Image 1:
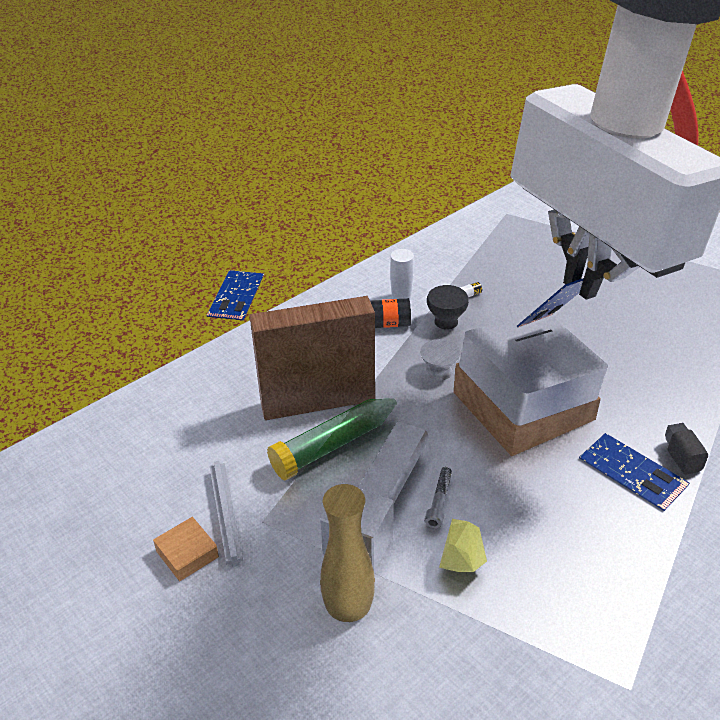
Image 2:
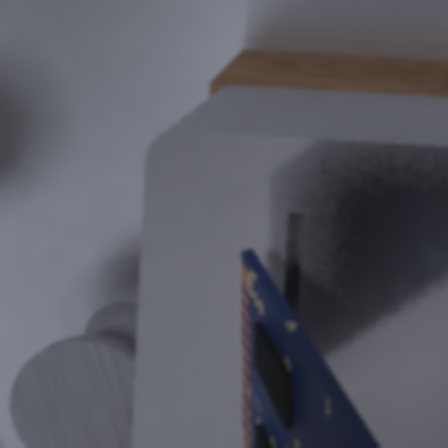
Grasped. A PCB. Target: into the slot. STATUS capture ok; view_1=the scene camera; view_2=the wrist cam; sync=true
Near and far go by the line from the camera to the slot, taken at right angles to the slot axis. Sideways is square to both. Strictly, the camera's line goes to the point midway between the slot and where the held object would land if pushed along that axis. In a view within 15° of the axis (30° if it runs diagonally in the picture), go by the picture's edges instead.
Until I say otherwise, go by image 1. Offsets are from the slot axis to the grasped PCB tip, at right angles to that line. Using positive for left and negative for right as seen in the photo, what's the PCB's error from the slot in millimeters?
+2 mm

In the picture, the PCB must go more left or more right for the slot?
More right

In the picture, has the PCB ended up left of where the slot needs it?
Yes

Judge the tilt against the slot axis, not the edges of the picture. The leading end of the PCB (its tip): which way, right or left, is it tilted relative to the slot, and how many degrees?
Left, 21°

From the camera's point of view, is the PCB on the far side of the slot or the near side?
The far side

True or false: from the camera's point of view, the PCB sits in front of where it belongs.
False

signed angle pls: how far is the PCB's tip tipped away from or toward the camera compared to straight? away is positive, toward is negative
+24°

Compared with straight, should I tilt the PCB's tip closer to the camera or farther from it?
Closer to the camera.

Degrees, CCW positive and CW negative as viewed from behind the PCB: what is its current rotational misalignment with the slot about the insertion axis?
4°
